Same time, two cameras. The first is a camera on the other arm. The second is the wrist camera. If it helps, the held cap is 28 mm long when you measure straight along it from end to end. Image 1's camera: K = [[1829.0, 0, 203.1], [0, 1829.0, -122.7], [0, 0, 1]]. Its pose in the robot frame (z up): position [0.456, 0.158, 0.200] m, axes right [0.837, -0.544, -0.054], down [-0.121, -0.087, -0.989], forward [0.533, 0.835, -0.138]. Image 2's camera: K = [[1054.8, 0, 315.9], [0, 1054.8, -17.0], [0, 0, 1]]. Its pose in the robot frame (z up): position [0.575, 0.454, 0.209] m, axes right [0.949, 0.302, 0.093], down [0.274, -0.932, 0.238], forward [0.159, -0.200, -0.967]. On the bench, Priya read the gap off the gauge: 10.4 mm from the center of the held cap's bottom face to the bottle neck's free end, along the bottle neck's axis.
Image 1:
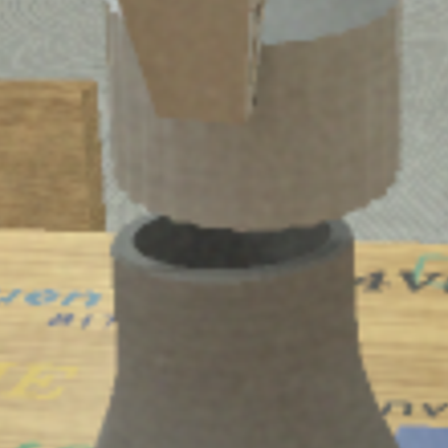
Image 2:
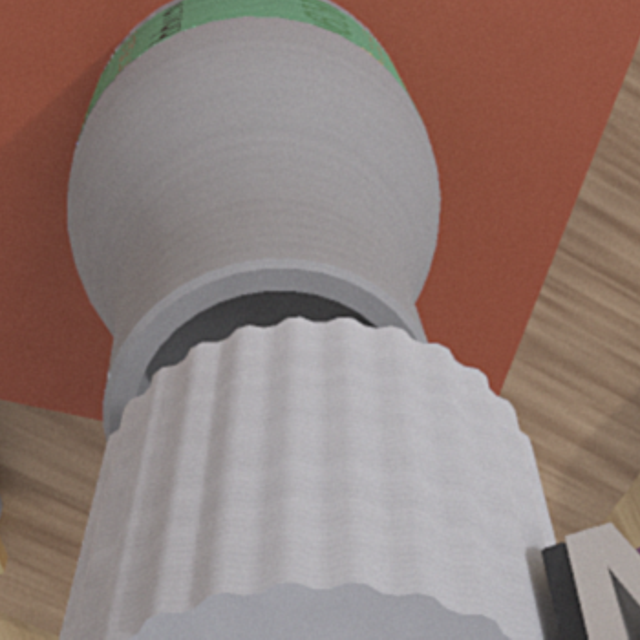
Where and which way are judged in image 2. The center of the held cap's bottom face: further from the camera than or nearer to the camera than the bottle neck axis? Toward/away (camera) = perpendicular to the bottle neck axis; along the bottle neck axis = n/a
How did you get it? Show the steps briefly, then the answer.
Image 2: leading end at (318, 497), bottle neck at (274, 415)
Image 1: leading end at (255, 164), bottle neck at (231, 234)
Let g be the gap along the axis, d the offset away from image 2's camera, and s the offset to the right in image 2
s ≈ 3.7 mm
In image 2 it looks 8.1 mm out along the axis: 0.59 g + 0.81 d - 0.02 s = 8.1
In image 1 it looks 10.3 mm out along the axis: 0.95 g - 0.18 d + 0.27 s = 10.3
Solving: g = 10.3 mm, d = 2.6 mm
Answer: Further
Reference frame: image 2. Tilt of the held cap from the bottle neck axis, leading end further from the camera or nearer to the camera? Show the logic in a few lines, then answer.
If it were straight, the held cap would be seen about 40° from end-on
It's seen about 46° from end-on
Its tail end leans 46 - 40 = 6° further from the camera, so its leading end points nearer to the camera
Answer: Nearer
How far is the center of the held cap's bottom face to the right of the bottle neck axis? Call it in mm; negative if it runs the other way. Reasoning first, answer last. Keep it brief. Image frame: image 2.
Leading end at (318, 497), bottle neck at (274, 415)
Gap along the axis ≈ 10.4 mm
Pushed straight on, it lands at (309, 430)
Its miss has a component of 33.9 px to the right
Scale that way ≈ 9.08 px/mm
Offset = 33.9 / 9.08 = 3.7 mm
Answer: +3.7
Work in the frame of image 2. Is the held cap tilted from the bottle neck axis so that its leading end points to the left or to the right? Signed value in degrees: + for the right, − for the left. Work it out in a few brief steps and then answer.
Leading end at (318, 497)
10 mm back along its center line: (319, 584)
If it were straight, that would be at (329, 573)
The difference has a component of 11.1 px to the left
At about 10.85 px/mm, that's 11.1 / 10.85 = 1.0 mm
Its tail end leans asin(1.0 / 10) = 6° that way, so its leading end points to the right
Answer: +6
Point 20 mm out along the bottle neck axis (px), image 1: (224, 107)
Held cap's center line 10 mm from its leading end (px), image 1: (254, 103)
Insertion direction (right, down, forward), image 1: [0.05, 0.99, 0.14]
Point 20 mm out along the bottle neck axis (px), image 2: (285, 553)
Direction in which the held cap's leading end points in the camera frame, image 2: [0.00, -0.35, 0.94]
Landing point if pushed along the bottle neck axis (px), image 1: (258, 229)
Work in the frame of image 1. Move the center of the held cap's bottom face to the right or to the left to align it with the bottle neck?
Left
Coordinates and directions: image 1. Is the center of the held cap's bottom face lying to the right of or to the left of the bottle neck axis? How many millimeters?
Right, 4.2 mm
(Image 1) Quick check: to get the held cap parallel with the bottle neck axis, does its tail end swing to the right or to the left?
Left
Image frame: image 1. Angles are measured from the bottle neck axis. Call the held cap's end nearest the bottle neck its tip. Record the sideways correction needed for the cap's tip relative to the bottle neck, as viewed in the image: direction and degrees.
Right, 2°
